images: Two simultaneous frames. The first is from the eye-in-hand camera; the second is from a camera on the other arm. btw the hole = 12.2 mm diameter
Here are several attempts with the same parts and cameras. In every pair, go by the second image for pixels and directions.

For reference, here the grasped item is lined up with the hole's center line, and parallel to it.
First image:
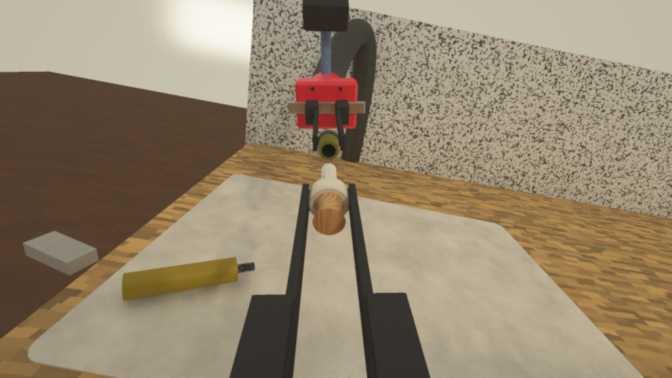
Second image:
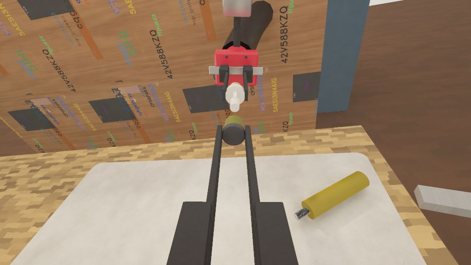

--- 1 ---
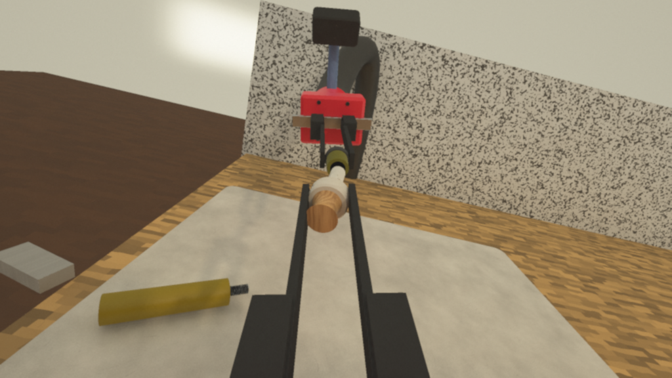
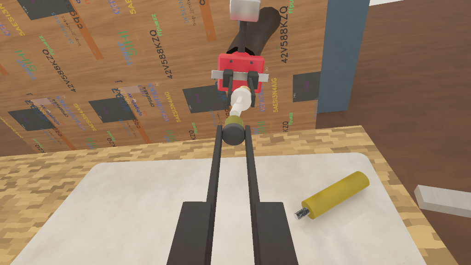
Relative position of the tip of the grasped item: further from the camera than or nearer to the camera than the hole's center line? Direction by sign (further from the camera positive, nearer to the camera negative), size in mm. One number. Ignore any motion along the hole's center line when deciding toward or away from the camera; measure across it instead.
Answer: -2.4
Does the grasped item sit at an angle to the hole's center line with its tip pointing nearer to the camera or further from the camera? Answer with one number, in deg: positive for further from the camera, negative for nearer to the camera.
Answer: 1
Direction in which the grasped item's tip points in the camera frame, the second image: [-0.19, 0.52, -0.83]

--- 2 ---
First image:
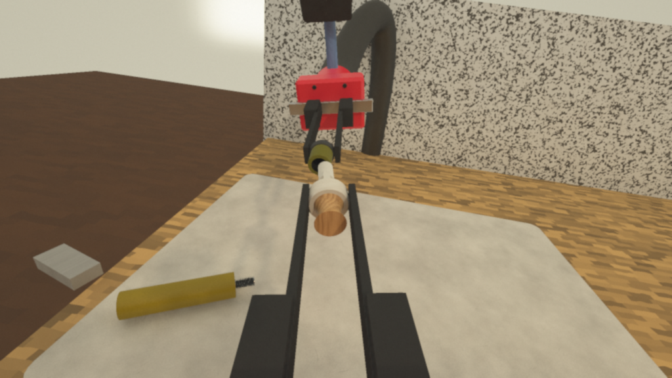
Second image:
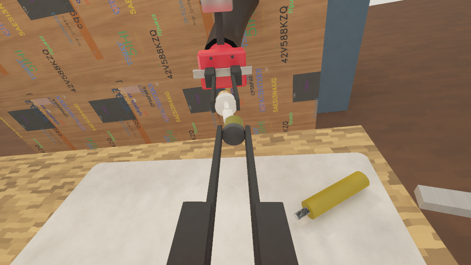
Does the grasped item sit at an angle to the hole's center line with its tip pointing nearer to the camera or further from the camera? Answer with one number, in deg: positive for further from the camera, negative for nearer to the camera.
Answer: -1
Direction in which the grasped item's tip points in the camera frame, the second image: [0.12, 0.51, -0.85]
